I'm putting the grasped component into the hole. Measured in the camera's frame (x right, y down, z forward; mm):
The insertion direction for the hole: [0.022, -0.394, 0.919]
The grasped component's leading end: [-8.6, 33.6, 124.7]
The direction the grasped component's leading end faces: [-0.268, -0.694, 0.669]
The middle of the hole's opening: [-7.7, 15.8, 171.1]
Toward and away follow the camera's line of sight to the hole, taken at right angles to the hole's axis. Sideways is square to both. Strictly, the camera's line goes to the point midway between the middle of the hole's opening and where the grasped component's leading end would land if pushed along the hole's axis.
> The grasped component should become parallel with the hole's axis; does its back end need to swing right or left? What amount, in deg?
Left, 20 deg

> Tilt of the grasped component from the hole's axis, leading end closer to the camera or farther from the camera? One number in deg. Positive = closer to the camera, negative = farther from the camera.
+21

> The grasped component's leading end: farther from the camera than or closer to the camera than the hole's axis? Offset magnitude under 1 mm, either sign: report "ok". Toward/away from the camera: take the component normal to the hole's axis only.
Closer
